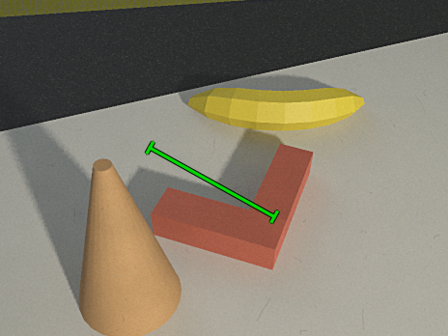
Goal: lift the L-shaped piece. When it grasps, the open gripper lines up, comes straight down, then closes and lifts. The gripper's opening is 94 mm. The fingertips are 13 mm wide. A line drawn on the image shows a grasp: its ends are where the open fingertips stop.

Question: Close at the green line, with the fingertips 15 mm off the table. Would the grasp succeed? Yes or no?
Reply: No
